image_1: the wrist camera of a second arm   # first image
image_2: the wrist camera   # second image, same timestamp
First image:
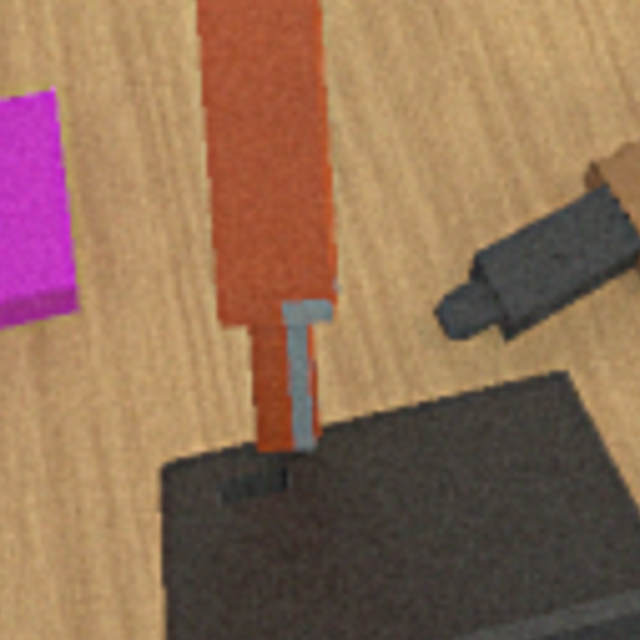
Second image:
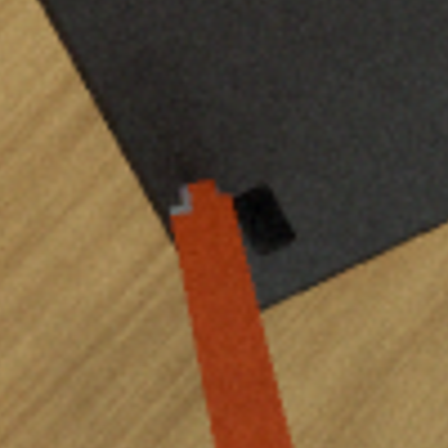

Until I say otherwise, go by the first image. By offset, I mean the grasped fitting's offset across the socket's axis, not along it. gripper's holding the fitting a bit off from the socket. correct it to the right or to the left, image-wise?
to the left
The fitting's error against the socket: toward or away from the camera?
Away
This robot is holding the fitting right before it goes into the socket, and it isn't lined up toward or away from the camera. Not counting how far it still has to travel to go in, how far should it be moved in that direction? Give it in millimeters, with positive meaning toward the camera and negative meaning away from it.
+2.9 mm
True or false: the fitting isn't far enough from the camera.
False
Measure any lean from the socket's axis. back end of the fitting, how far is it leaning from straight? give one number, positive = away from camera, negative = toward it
-2.8°
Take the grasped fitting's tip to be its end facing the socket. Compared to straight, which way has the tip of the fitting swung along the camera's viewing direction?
Away from the camera
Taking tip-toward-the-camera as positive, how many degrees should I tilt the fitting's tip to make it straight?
2.8 degrees
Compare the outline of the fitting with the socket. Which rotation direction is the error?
Clockwise
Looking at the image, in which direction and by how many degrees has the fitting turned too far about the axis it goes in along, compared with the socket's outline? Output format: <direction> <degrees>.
clockwise 14.2
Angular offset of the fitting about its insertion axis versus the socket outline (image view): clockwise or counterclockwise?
clockwise
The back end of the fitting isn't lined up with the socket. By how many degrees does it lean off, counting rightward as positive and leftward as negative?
+2.6°
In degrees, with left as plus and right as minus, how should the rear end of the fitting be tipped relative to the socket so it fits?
+2.6°
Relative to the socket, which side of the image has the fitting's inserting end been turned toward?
Left
